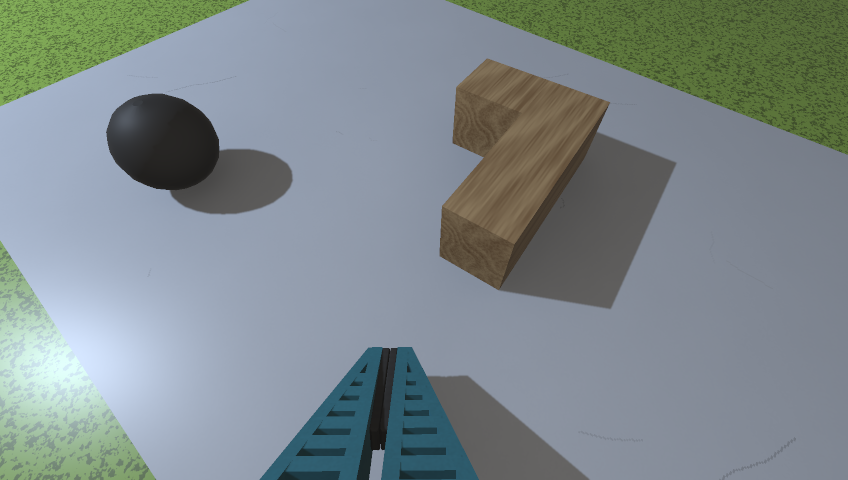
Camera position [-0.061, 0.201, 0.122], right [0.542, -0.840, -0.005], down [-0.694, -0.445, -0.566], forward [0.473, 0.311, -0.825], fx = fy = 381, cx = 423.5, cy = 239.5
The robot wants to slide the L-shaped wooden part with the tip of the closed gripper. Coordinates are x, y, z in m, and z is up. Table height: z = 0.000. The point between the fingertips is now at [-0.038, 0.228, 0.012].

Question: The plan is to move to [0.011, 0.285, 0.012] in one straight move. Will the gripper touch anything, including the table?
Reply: No.
